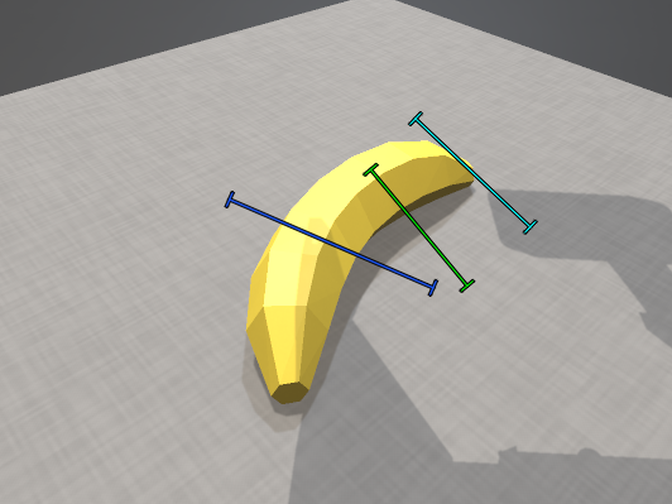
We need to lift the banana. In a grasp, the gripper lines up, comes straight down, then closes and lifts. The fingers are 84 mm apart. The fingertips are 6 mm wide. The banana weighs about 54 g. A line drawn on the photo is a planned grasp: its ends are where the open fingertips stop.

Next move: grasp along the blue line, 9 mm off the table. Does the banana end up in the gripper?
Yes
